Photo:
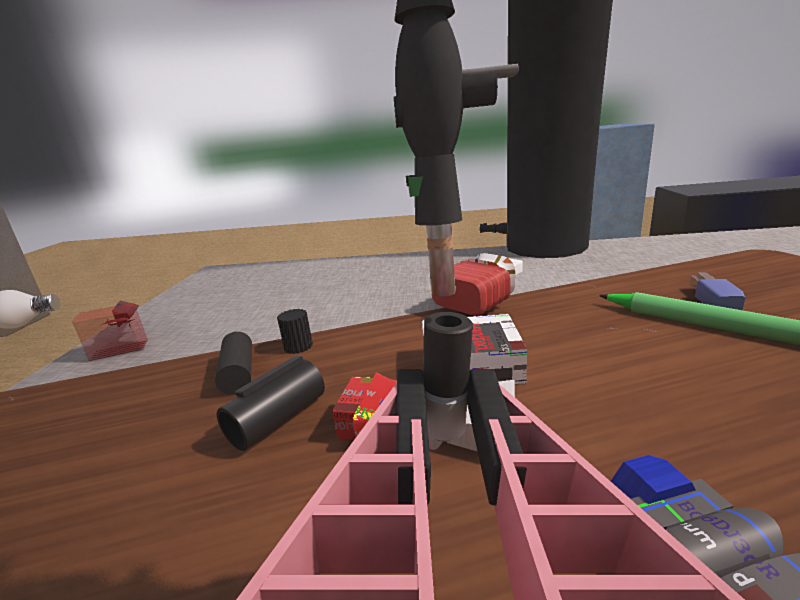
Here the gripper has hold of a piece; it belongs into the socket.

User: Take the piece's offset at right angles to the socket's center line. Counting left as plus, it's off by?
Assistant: 1.3 mm

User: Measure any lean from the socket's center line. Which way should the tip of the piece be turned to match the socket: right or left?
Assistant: Left

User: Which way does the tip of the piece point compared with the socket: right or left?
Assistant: Right

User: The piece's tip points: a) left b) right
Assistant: b

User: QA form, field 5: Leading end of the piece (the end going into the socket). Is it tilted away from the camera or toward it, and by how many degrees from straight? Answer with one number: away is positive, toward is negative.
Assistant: -3.7°

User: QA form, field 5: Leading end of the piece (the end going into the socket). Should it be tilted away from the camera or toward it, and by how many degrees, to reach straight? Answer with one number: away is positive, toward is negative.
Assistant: 3.7°

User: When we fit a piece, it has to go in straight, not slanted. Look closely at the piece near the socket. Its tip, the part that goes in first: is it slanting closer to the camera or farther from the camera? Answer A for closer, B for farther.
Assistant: A
